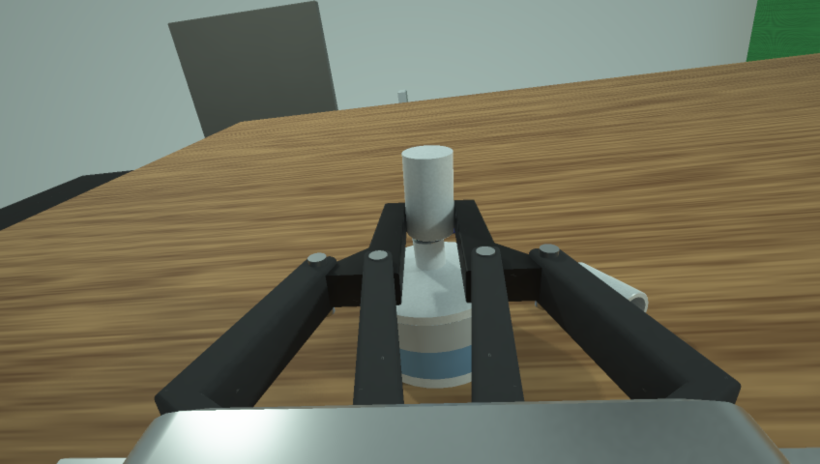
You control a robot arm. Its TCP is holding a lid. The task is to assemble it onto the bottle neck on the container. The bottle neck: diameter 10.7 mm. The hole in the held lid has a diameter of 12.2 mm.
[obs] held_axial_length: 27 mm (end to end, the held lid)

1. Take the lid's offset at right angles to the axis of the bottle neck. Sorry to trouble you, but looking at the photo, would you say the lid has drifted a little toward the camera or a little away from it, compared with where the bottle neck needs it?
toward
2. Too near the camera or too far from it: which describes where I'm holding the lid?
Too near the camera.
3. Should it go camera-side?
No.
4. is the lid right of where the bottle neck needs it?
yes
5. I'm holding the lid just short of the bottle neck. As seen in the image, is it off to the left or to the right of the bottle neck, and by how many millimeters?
To the right, 1.1 mm
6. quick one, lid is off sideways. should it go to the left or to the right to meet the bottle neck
to the left
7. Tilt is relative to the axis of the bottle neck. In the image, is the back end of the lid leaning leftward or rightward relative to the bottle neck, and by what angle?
Rightward, 4°
